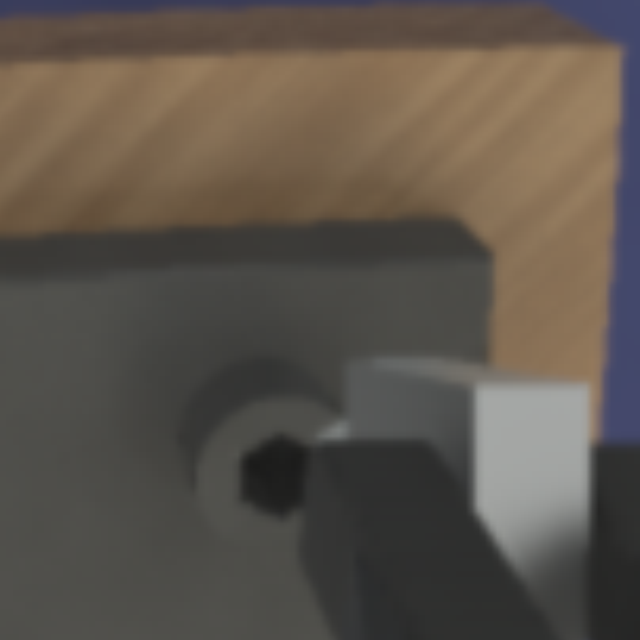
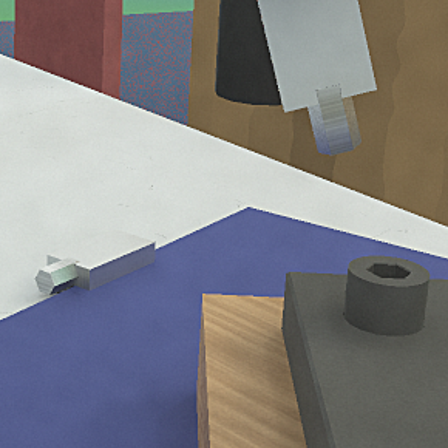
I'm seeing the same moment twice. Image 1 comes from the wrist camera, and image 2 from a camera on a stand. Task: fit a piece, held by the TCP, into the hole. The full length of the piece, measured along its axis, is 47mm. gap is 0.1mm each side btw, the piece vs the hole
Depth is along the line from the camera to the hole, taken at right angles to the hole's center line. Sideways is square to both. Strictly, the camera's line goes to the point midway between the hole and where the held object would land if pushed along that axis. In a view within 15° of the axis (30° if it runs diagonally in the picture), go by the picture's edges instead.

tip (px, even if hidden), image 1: (360, 463)
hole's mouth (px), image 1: (280, 477)
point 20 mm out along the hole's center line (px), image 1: (322, 563)
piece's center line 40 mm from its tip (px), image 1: (499, 522)
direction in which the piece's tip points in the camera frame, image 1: [0.02, -0.12, 0.99]
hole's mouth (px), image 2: (388, 270)
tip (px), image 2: (340, 147)
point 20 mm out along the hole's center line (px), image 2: (399, 182)
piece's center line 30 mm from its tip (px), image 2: (308, 9)
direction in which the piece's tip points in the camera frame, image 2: [0.26, 0.93, 0.27]
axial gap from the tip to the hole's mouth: 2.65 cm
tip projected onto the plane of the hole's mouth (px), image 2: (328, 265)
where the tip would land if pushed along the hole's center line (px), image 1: (297, 357)
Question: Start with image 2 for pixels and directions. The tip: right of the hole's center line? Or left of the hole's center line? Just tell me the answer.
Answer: left
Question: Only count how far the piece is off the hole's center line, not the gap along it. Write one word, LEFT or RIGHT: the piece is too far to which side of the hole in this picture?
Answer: LEFT
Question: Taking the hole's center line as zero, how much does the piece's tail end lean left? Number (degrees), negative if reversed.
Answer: 17
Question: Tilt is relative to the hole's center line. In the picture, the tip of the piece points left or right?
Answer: right
